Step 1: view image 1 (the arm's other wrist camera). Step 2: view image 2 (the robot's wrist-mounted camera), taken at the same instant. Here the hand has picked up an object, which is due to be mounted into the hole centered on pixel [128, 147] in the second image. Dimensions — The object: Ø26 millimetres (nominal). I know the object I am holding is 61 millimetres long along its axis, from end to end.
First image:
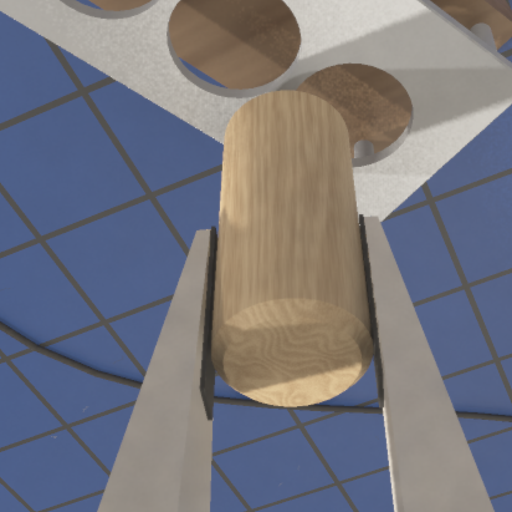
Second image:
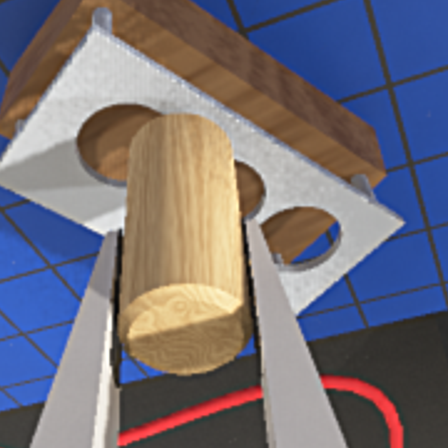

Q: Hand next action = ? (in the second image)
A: Swing the object's back end 3 degrees right, pivoting on its tip. Shift the object 13 mm left and 1 mm away from the camera. Then guide it straight in.
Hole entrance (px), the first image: [350, 117]
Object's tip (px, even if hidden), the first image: [286, 137]
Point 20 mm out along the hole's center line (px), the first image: [352, 176]
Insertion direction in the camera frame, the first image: [0.01, -0.66, 0.75]
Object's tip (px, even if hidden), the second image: [180, 151]
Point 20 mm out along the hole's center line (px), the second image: [128, 196]
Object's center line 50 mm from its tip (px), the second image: [184, 298]
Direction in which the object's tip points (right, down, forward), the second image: [-0.03, -0.66, 0.75]
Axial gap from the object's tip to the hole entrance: 5 mm
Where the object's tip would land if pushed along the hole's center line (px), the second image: [179, 140]
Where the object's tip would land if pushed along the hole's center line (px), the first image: [287, 123]
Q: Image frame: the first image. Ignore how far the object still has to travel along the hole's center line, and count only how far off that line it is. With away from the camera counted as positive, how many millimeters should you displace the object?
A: -1 mm
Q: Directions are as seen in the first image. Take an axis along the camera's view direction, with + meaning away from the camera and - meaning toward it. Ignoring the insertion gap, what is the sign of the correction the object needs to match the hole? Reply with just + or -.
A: -
